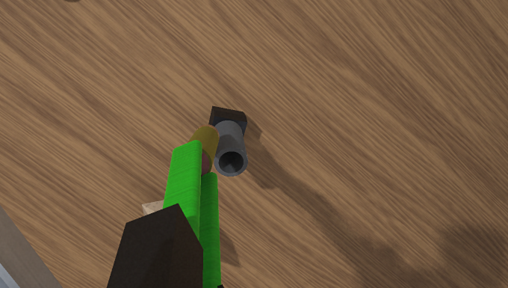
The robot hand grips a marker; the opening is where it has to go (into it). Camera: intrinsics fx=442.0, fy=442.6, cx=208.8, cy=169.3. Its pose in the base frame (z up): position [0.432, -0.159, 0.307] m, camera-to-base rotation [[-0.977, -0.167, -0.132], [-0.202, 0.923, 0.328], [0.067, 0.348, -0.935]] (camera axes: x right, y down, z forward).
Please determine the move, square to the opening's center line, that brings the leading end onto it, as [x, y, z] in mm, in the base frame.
[-18.1, 15.2, -2.8]
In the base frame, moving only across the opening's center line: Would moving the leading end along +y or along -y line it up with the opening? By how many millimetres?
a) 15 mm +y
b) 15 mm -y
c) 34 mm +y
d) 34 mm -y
a
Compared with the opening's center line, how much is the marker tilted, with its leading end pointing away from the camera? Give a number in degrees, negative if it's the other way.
19
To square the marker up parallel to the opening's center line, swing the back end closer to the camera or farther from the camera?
Farther
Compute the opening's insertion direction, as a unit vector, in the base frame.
[0.00, -0.18, -0.98]
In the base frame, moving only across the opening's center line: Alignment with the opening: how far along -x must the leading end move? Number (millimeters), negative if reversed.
18
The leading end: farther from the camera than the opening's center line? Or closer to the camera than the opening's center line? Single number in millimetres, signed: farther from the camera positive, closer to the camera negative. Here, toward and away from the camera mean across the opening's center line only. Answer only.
-20
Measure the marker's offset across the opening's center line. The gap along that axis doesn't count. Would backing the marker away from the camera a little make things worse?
No
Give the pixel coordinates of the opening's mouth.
x=231, y=162
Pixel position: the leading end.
x=207, y=136
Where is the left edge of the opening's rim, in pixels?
x=218, y=163
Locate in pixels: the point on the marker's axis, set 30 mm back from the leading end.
x=203, y=144
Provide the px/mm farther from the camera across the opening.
1.4
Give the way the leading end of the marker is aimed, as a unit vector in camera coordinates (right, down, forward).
[0.06, -0.21, 0.98]
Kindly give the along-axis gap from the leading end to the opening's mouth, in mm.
3 mm
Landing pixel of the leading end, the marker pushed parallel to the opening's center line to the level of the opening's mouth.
x=206, y=134
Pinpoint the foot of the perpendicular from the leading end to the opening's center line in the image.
x=231, y=164
